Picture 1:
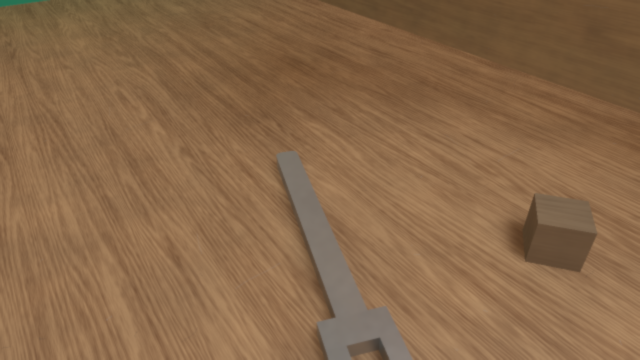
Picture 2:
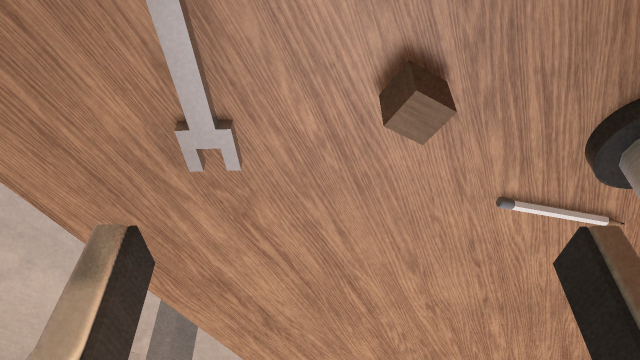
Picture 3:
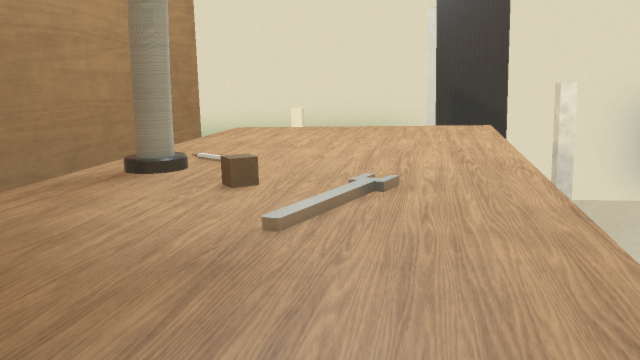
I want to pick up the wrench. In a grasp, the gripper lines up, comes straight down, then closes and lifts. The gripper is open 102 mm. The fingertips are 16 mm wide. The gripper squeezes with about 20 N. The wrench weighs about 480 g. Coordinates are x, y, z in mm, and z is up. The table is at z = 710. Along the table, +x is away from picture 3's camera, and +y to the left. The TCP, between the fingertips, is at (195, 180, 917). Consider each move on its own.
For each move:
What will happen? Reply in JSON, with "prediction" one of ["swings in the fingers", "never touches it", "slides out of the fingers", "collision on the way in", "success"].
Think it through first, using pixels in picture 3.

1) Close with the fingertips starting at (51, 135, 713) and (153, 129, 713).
Open fingertips: (246, 240) and (266, 211)
Their height above the table: 3 mm
Way in: clear.
The fingers overlap it by 8 mm from their tips.
They meet a corner or a slope.
That's too steep for friction to hold.
Answer: {"prediction": "slides out of the fingers"}

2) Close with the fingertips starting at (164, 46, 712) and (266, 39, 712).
Open fingertips: (352, 207) and (353, 187)
Their height above the table: 2 mm
Way in: a finger hits the wrench at (349, 179).
Answer: {"prediction": "collision on the way in"}

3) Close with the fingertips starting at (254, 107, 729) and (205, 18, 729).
Open fingertips: (293, 176) and (378, 182)
Their height above the table: 19 mm
Way in: clear.
Between the pads: nothing. They close 7 mm short of it.
Answer: {"prediction": "never touches it"}

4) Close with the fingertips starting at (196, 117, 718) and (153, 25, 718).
Open fingertips: (281, 196) and (376, 203)
Their height above the table: 8 mm
Way in: clear.
The fingers overlap it by 4 mm from their tips.
Width at the pads: 20 mm
Once gripped, the pads press on it head-on.
Weight: about 480 g
Center of mass: (340, 195), 32 mm horizontally from the middle of where it's gripped
The pads can hold that.
Answer: {"prediction": "success"}

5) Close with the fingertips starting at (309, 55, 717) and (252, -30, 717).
Open fingertips: (339, 176) and (417, 183)
Their height above the table: 7 mm
Way in: clear.
The fingers overlap it by 4 mm from their tips.
Width at the pads: 43 mm
Once gripped, the pads press on it head-on.
Weight: about 480 g
Center of mass: (340, 195), 88 mm horizontally from the middle of where it's gripped
That's more twist than the pads can resist.
Answer: {"prediction": "swings in the fingers"}

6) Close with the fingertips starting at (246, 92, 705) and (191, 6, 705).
Open fingertips: (307, 198) and (390, 207)
Their height above the table: -5 mm
Way in: a finger hits the table at (301, 195).
Answer: {"prediction": "collision on the way in"}
